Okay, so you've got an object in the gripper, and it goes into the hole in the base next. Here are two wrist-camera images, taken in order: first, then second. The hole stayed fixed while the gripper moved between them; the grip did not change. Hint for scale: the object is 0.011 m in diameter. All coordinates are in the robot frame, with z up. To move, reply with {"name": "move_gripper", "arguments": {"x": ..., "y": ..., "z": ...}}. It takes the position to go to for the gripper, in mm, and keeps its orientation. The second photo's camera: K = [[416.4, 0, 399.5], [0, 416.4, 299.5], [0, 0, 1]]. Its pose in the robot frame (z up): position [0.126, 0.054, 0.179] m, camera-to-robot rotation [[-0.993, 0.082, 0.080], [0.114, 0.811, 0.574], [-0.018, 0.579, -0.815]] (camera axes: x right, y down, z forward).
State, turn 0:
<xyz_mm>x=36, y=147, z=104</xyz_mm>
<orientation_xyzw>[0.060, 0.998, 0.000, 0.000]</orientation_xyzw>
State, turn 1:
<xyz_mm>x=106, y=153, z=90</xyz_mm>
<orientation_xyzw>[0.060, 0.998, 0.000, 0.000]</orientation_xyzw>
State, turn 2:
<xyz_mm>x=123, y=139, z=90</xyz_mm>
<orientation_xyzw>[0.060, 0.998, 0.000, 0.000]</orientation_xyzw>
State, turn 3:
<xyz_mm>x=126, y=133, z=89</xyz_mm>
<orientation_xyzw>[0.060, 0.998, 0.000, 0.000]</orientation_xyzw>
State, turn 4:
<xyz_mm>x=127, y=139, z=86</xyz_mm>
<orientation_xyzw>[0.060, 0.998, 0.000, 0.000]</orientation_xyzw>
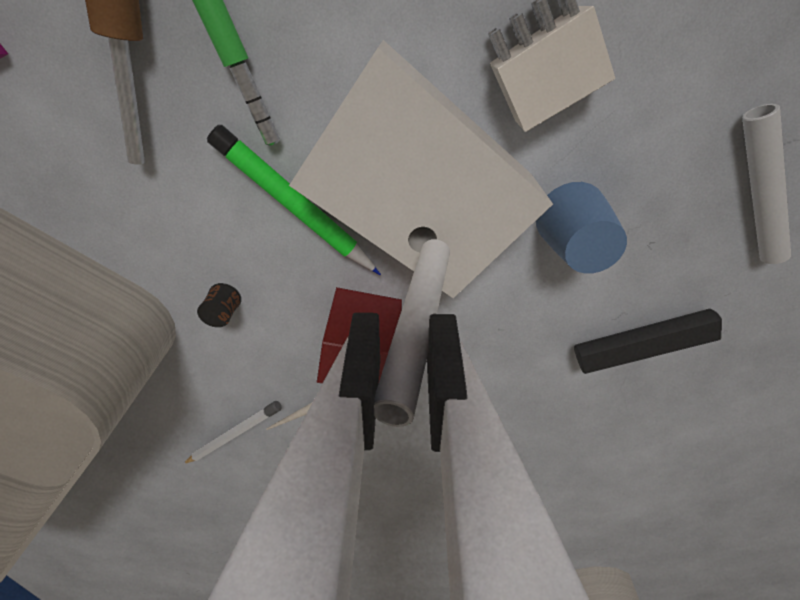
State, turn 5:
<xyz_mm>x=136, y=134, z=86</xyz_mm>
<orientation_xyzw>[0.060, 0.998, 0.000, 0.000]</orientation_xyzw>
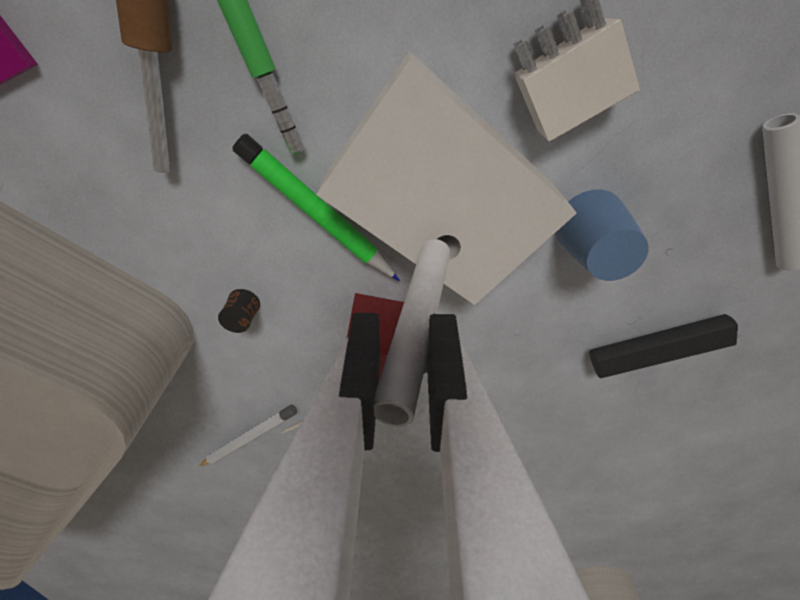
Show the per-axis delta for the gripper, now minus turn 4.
x=9, y=-5, z=0

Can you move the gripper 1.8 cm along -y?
{"name": "move_gripper", "arguments": {"x": 136, "y": 116, "z": 86}}

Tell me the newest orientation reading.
[0.060, 0.998, 0.000, 0.000]
